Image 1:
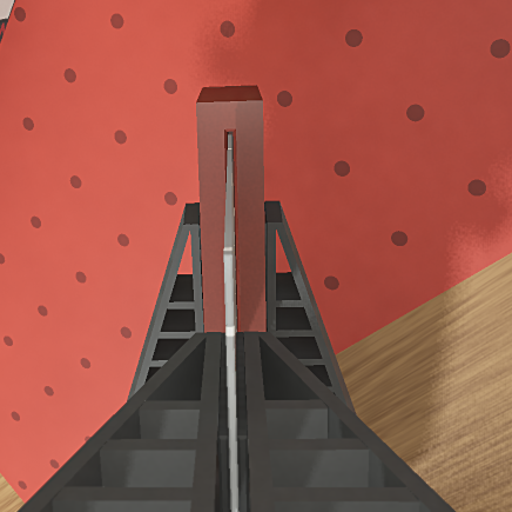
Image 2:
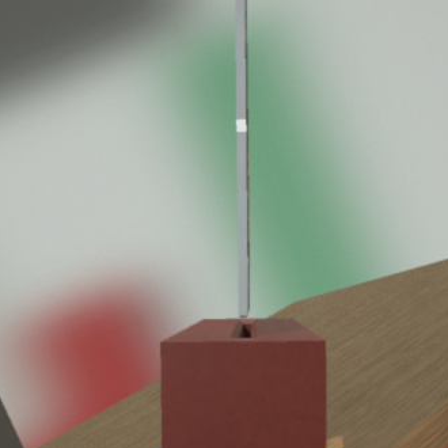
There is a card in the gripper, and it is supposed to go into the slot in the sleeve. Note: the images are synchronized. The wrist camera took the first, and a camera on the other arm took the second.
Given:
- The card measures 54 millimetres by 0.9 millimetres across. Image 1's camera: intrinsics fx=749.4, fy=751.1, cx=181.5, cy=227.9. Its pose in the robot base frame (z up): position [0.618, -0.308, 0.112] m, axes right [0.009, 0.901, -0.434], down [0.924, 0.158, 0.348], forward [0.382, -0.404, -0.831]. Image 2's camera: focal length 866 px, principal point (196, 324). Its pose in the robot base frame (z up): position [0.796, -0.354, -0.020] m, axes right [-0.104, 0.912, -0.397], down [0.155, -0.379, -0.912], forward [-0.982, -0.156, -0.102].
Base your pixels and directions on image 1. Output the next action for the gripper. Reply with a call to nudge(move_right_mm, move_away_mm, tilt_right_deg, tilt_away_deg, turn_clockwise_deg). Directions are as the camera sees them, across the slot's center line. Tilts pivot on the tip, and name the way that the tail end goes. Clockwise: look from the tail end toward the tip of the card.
nudge(0.0, -0.1, 0, 0, 0)
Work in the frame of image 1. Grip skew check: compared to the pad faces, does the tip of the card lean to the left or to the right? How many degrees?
0°
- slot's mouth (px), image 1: (233, 250)
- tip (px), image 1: (233, 253)
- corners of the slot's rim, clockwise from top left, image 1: (227, 136), (233, 136), (238, 356), (232, 356)
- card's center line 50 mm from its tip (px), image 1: (233, 346)
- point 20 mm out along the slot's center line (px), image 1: (233, 280)
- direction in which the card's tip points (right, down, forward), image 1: [0.06, -0.27, 0.96]
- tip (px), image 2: (245, 311)
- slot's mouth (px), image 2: (245, 326)
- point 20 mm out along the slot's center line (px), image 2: (244, 167)
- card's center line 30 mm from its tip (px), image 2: (243, 72)
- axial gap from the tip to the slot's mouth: 1.9 mm
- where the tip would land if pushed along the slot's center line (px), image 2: (245, 326)
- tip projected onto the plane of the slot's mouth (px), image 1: (233, 251)
